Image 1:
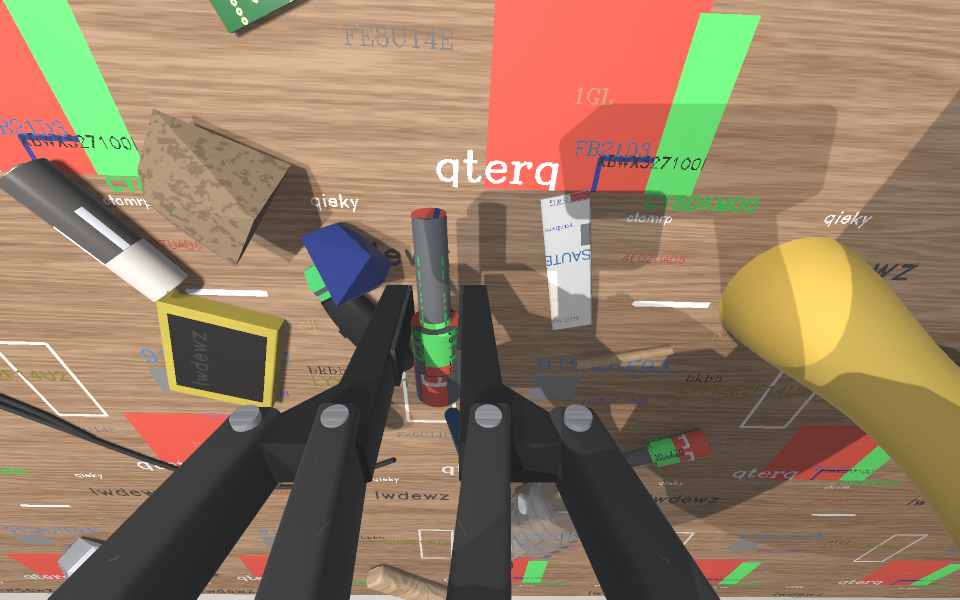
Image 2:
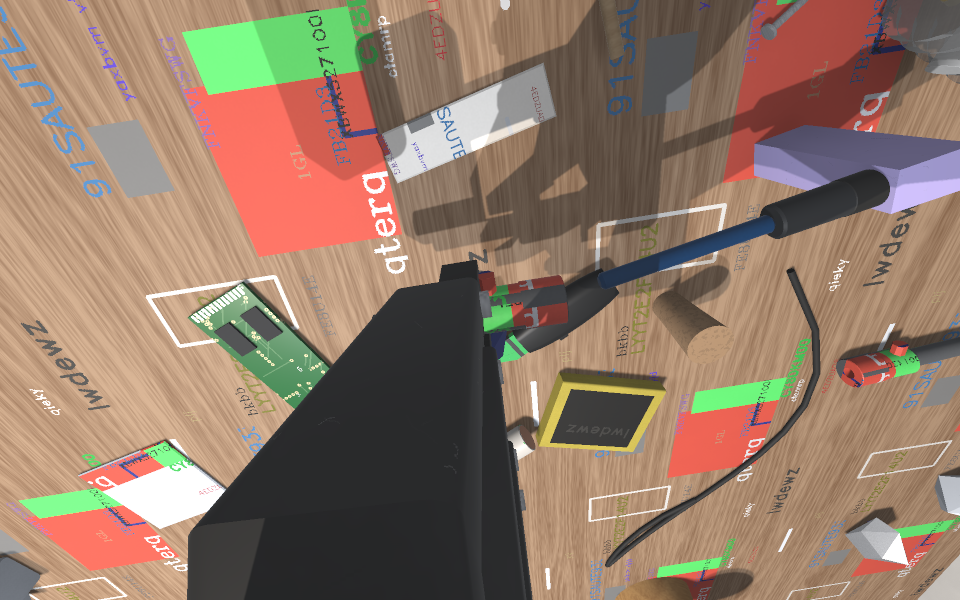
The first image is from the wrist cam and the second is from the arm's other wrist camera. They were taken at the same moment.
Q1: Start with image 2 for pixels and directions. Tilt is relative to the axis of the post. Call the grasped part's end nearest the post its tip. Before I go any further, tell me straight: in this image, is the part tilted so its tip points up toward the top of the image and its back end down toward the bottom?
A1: No
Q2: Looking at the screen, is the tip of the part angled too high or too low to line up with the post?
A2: Too low
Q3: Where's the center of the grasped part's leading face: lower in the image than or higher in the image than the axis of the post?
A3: Lower
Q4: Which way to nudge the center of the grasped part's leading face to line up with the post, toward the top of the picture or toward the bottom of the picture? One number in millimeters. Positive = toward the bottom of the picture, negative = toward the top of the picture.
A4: -1
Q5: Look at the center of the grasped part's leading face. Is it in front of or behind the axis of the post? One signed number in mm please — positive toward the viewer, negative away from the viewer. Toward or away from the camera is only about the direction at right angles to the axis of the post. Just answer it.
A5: -1
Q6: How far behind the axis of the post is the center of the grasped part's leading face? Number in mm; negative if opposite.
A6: +1
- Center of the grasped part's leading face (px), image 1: [440, 390]
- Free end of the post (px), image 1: [451, 411]
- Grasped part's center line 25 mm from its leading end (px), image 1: [435, 325]
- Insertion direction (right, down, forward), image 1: [0.17, 0.79, 0.59]
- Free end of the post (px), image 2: [599, 282]
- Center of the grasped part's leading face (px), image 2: [563, 299]
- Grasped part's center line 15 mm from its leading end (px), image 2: [512, 306]
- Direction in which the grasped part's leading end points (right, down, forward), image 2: [0.99, -0.15, -0.08]
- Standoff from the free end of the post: 11 mm
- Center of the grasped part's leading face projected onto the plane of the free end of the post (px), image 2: [600, 286]
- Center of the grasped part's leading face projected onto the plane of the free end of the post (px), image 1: [447, 412]
